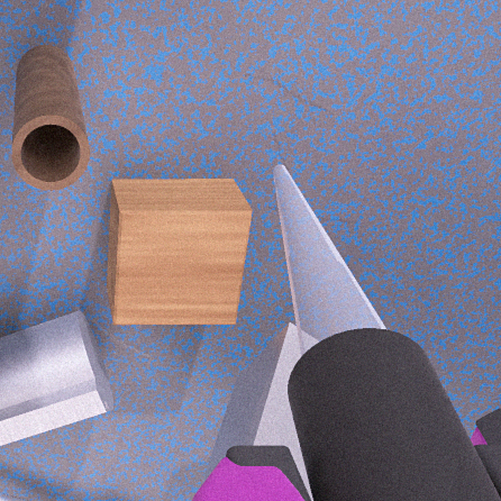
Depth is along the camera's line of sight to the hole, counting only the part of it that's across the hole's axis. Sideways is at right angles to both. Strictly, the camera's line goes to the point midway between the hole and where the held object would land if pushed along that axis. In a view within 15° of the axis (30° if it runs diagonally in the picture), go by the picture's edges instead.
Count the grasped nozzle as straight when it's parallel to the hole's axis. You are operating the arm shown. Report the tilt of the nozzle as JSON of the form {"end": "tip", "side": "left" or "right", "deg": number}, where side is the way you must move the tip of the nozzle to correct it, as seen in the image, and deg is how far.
{"end": "tip", "side": "left", "deg": 7}
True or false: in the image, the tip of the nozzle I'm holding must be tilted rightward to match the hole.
False
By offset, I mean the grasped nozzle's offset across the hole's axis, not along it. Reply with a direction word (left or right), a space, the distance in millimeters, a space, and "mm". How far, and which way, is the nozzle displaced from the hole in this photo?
right 33.5 mm
